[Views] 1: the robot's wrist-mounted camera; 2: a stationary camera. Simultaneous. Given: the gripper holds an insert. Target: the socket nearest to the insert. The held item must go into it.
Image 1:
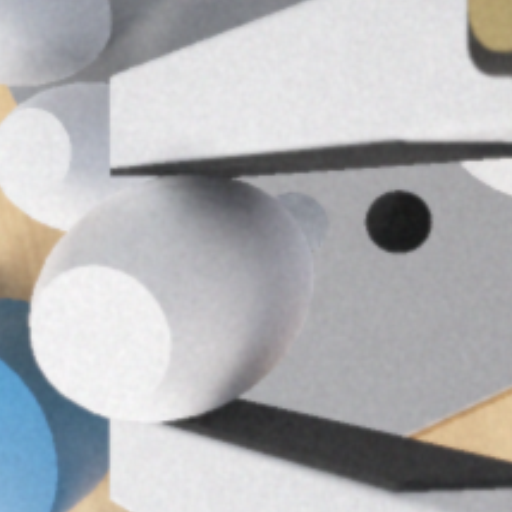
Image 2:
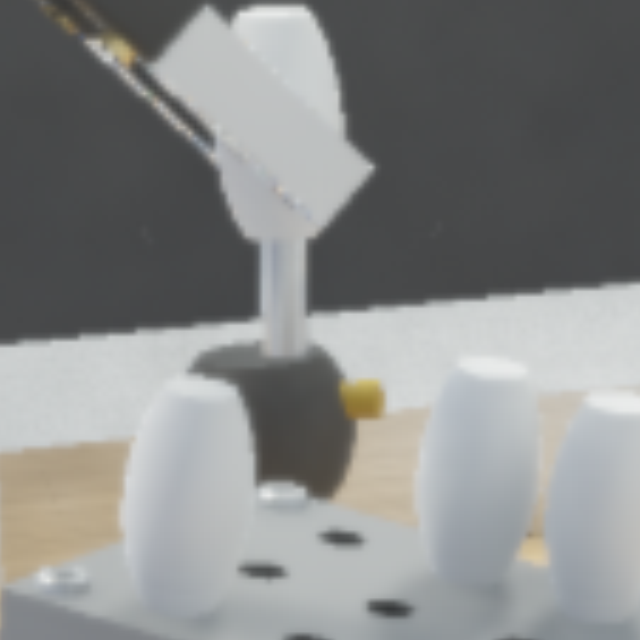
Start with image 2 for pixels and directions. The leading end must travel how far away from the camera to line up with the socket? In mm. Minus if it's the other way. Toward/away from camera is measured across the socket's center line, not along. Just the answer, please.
-0.2
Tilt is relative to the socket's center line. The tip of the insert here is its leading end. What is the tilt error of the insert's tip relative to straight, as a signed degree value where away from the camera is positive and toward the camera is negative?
-6.1°
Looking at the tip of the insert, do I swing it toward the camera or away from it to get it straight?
Away
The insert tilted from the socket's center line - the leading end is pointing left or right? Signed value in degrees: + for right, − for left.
8.1
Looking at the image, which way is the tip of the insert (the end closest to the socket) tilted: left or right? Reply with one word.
right
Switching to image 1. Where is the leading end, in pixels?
(295, 224)
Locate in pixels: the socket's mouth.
(398, 222)
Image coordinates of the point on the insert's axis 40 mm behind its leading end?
(116, 327)
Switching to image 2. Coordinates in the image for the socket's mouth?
(262, 570)
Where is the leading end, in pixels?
(285, 352)
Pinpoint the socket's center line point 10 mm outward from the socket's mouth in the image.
(270, 496)
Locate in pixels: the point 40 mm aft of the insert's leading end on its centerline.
(274, 35)
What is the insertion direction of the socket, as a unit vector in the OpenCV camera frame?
[-0.14, 0.96, 0.25]
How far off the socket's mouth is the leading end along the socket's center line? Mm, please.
28.9 mm
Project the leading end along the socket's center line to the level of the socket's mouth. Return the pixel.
(261, 570)
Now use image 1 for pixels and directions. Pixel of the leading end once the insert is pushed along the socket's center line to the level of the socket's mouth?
(397, 224)
